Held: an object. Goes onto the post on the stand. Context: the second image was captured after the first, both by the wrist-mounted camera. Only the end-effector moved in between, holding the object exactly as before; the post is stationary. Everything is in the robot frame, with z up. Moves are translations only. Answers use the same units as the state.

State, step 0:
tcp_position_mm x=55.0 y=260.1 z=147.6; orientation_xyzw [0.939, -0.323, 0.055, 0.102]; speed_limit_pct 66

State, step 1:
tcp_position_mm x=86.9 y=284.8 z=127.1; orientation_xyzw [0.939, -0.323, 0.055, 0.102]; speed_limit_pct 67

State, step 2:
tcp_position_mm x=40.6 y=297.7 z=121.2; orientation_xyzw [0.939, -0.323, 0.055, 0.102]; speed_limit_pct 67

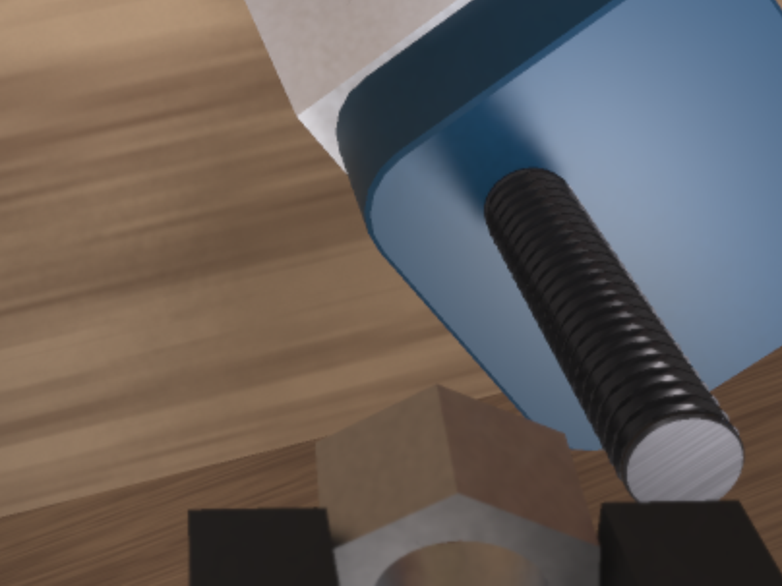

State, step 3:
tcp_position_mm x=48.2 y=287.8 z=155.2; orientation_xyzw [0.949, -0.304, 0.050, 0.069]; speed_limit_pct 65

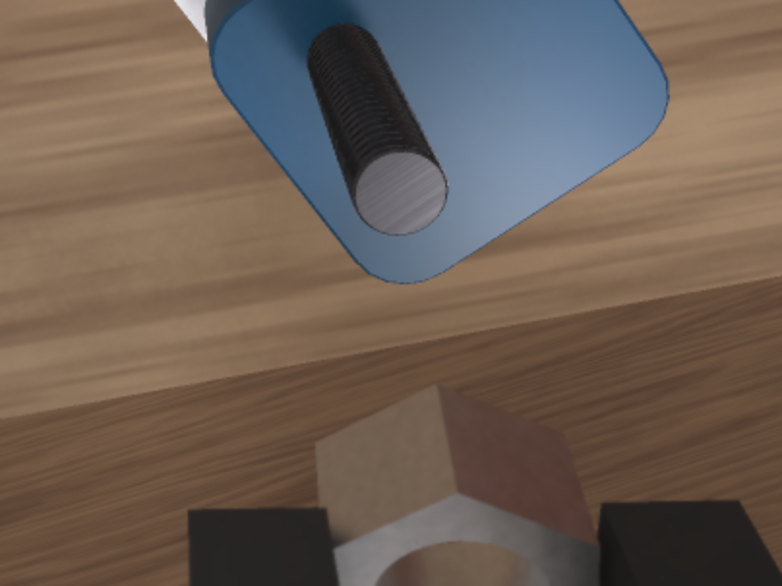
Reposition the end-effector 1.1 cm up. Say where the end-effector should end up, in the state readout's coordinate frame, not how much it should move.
x=48.2 y=287.8 z=166.2
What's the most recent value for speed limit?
65%
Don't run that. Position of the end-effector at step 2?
x=40.6 y=297.7 z=121.2
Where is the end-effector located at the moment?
x=48.2 y=287.8 z=155.2
